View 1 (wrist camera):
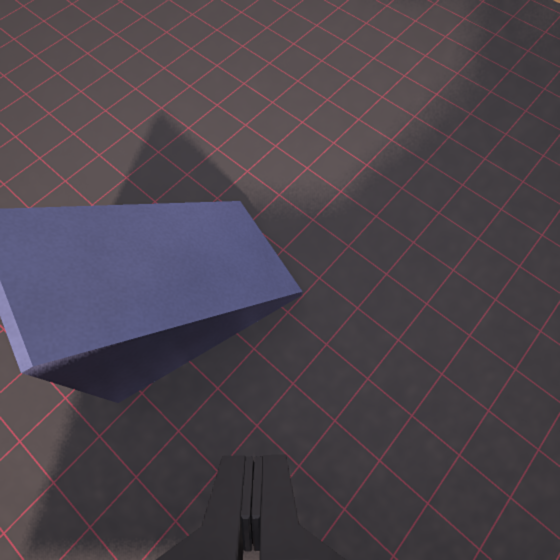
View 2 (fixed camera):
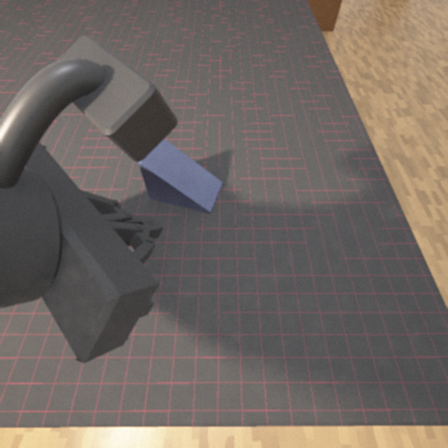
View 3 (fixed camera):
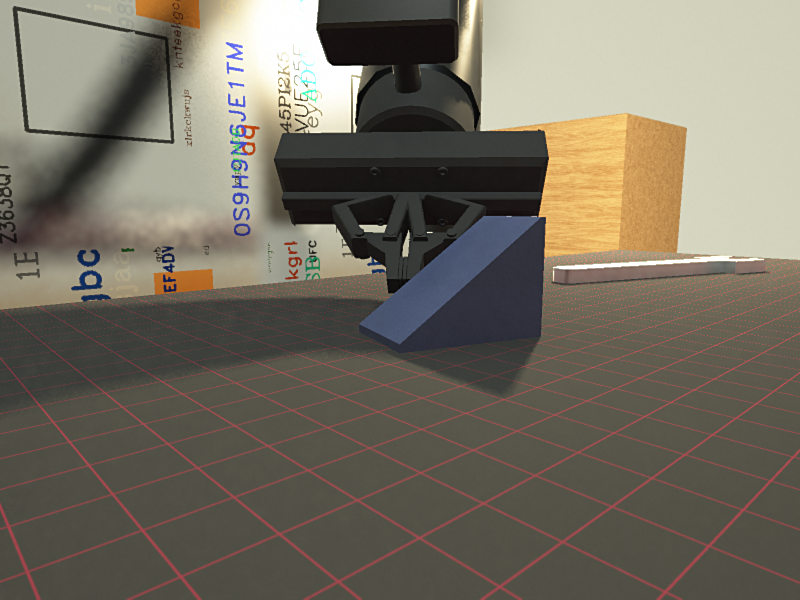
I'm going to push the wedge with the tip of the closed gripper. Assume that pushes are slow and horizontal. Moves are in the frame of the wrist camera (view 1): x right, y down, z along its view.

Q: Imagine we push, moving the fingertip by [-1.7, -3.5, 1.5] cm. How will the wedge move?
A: It slides, and turns counterclockwise by about 10° (seen from above).
